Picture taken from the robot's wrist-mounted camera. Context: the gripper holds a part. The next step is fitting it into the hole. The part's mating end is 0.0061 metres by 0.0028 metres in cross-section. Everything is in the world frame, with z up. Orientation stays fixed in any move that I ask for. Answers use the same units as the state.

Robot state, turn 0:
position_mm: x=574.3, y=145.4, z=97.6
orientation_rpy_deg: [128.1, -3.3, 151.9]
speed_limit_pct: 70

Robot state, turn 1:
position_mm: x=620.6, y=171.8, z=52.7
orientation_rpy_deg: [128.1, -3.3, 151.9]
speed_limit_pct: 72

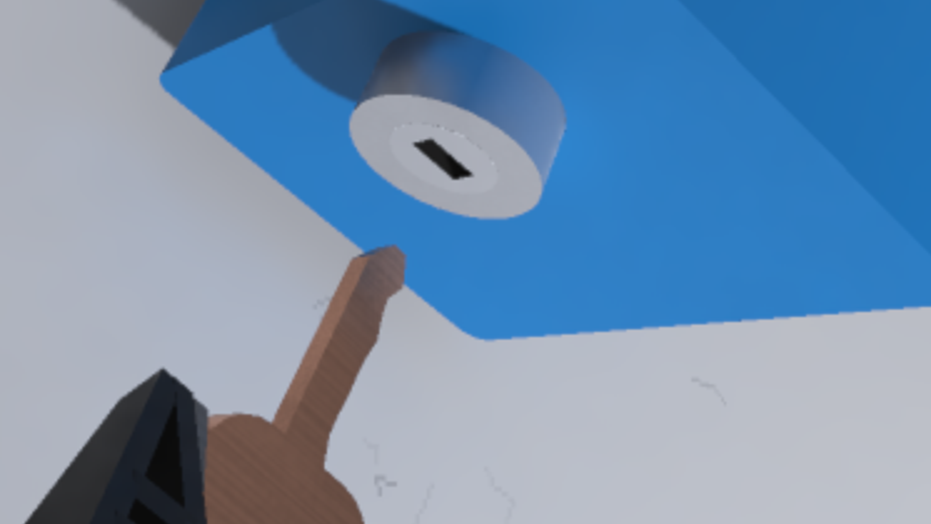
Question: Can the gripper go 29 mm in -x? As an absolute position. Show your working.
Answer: Now at x=620.6, y=171.8, z=52.7
Move by x=-29.0, y=0.0, z=0.0
x: 620.6 - 29.0 = 591.6
y: 171.8 + 0.0 = 171.8
z: 52.7 + 0.0 = 52.7
So: x=591.6, y=171.8, z=52.7
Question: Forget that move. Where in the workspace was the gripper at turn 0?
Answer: x=574.3, y=145.4, z=97.6
